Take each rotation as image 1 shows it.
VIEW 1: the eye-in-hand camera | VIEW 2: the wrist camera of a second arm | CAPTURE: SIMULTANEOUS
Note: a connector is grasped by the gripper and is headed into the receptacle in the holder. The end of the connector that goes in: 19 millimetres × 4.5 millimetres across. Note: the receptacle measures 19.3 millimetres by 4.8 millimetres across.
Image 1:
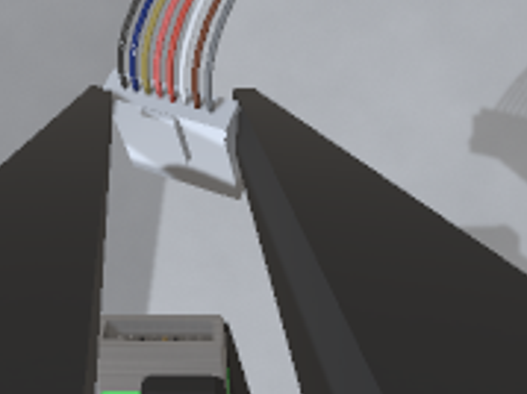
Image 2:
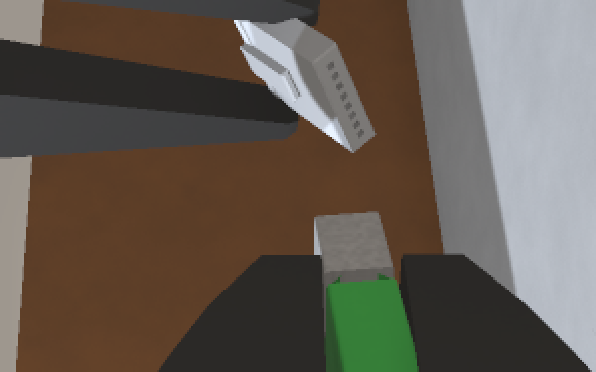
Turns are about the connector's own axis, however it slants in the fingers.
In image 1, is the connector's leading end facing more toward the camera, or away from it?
away
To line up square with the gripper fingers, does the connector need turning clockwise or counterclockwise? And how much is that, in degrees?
25° counterclockwise
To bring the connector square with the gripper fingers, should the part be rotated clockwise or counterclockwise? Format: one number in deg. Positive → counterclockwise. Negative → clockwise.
25
